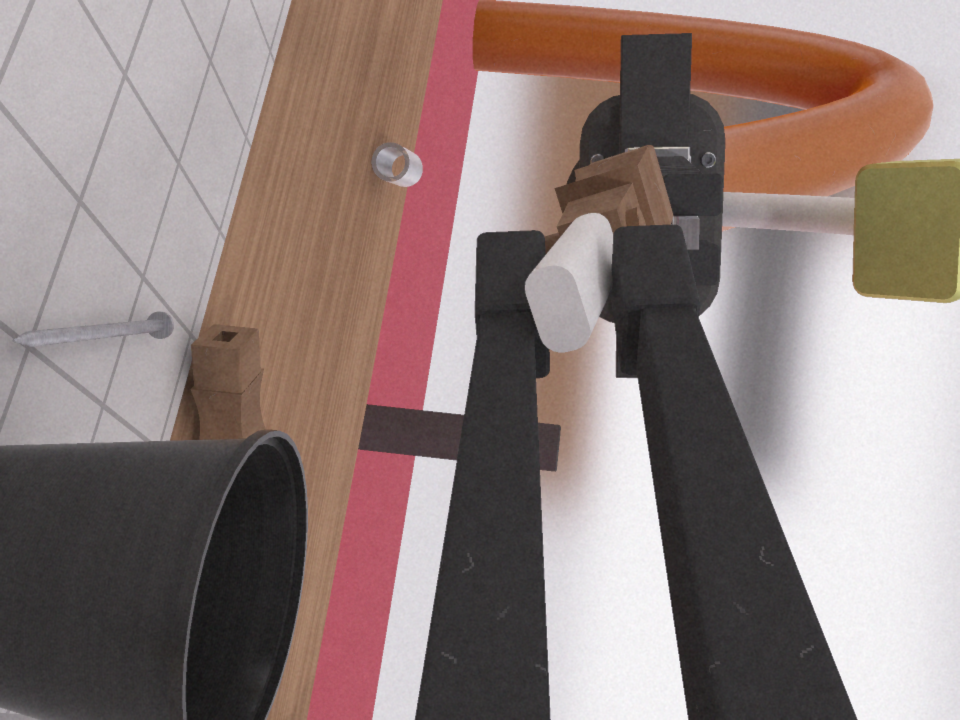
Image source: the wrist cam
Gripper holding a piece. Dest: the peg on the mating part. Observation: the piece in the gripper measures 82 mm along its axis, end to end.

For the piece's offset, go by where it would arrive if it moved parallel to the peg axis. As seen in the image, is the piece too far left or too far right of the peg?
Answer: Too far left
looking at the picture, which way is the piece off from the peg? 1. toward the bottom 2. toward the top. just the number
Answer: 2
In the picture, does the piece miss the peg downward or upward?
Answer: It misses upward in the picture.
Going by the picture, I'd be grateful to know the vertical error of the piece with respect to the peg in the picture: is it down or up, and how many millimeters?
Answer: Up, 8.9 mm
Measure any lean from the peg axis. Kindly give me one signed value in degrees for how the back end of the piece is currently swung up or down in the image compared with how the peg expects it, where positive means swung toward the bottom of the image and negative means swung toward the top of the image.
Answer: +9°
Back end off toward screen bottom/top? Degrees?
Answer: Toward screen bottom, 9°
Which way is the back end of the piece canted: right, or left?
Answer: It's canted left.
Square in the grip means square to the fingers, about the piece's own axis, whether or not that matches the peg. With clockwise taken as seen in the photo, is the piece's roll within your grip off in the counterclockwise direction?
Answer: Yes
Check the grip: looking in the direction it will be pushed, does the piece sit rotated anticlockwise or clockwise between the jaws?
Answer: It sits rotated anticlockwise between the jaws.
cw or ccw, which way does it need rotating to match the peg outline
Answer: cw
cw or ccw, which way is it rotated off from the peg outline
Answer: ccw
